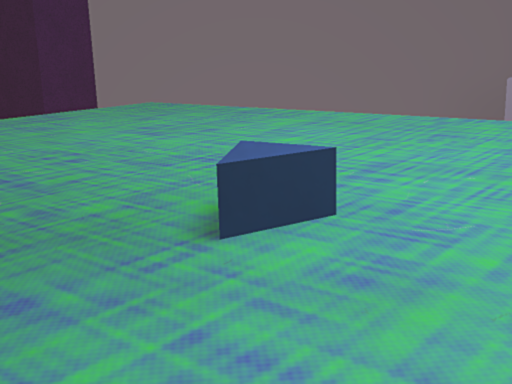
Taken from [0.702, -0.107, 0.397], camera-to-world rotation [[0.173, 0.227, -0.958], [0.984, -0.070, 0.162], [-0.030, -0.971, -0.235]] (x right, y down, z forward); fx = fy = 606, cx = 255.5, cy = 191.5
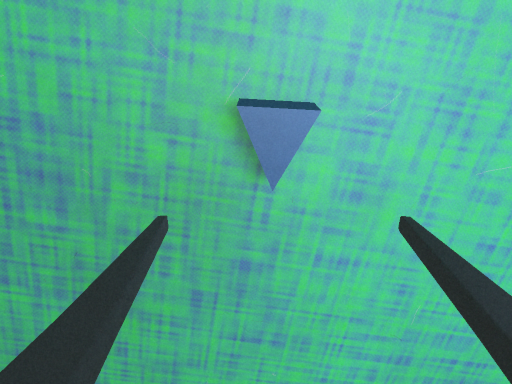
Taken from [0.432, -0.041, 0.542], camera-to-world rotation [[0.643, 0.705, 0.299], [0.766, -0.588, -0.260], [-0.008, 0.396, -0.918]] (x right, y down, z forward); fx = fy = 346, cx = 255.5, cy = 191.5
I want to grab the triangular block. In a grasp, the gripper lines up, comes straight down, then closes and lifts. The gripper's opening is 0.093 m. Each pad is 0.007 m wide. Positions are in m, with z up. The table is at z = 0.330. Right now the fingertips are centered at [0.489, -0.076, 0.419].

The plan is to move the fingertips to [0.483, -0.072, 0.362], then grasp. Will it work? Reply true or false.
false

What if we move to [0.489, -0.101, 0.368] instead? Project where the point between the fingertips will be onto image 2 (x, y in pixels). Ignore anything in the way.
[242, 203]

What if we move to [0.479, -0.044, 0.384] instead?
[319, 131]

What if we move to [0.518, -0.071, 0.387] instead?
[322, 224]

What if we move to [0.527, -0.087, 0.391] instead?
[307, 257]
